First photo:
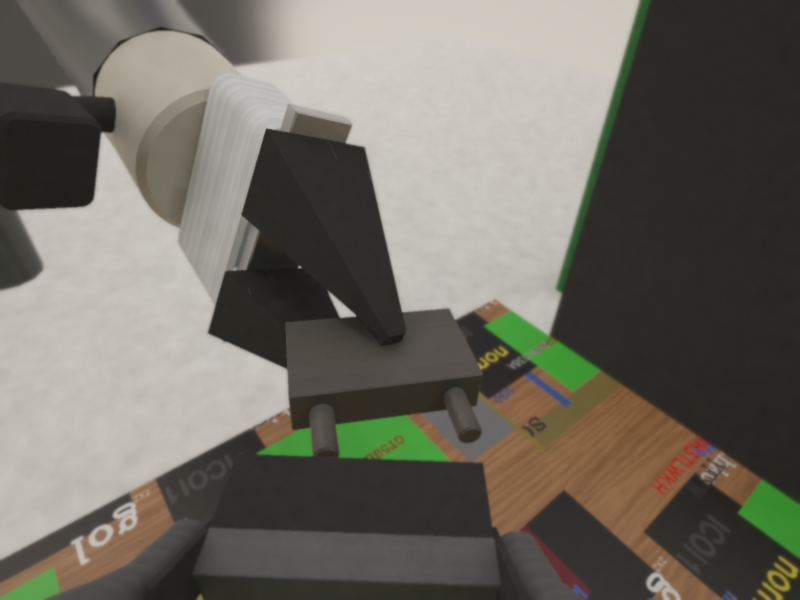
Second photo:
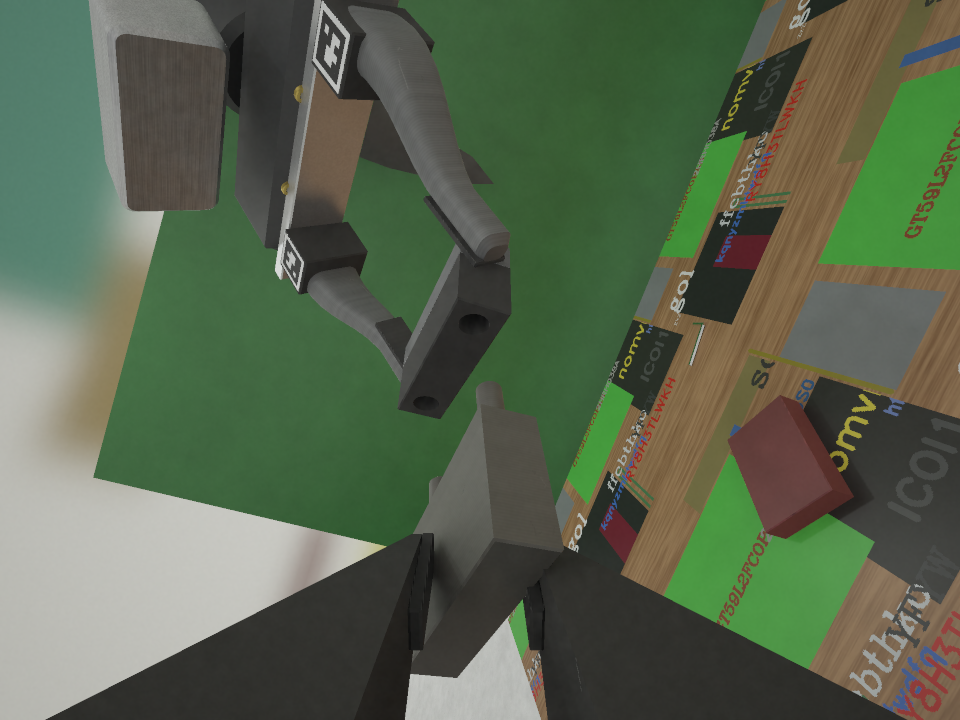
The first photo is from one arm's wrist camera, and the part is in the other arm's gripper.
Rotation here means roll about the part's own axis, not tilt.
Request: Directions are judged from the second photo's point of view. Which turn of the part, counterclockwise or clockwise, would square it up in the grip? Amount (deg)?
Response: 21° counterclockwise

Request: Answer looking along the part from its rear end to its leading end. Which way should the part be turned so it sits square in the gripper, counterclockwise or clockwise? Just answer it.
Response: Counterclockwise

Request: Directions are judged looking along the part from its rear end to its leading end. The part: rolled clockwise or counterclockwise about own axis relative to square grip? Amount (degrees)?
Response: 21° clockwise

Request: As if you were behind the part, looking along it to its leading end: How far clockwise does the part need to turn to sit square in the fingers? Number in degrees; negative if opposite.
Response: -21
